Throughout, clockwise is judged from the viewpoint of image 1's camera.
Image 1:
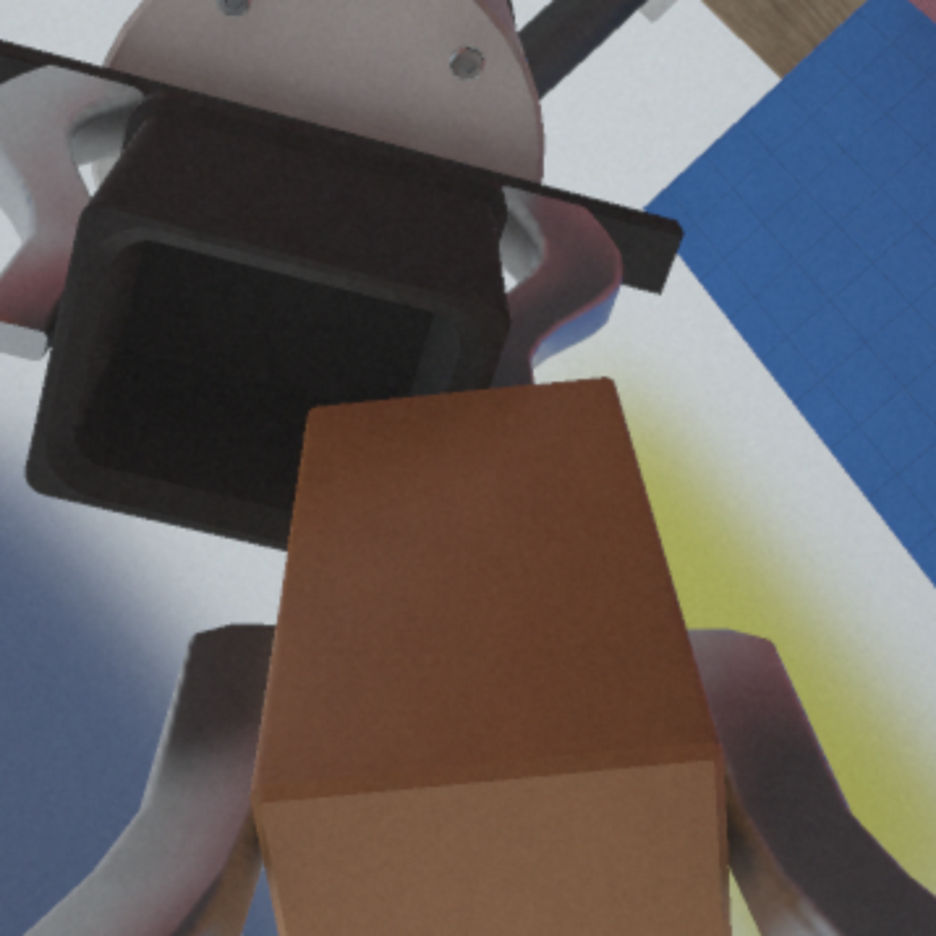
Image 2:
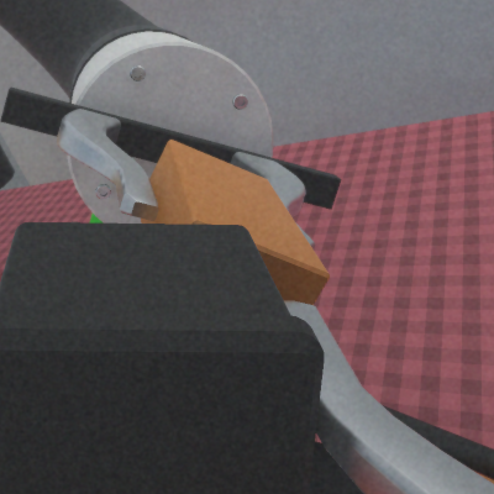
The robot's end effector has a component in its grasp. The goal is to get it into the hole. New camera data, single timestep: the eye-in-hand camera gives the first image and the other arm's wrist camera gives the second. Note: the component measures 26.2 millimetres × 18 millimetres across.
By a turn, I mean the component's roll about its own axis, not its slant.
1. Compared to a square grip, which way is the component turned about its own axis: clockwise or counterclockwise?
Counterclockwise
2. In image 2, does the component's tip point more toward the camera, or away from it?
Toward
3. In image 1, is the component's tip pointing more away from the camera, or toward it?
Away
